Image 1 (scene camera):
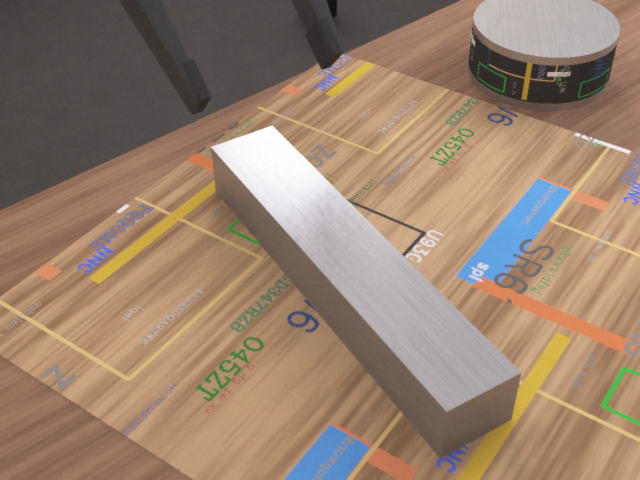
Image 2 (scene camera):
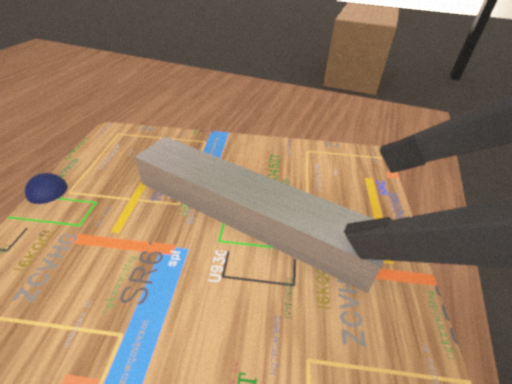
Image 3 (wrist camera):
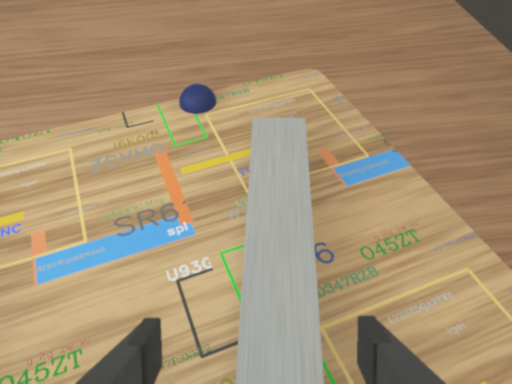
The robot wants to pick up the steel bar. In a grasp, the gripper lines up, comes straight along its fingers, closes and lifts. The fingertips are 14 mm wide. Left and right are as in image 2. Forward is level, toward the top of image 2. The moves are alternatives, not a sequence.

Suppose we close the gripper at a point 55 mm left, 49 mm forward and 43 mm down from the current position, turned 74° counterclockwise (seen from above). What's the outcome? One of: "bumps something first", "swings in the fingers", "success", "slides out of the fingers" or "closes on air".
bumps something first

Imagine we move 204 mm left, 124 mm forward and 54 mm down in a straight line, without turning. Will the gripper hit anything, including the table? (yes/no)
no

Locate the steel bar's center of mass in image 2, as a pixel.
[250, 202]

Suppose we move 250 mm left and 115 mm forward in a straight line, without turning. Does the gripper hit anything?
No.

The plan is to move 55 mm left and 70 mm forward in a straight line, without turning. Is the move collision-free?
Yes
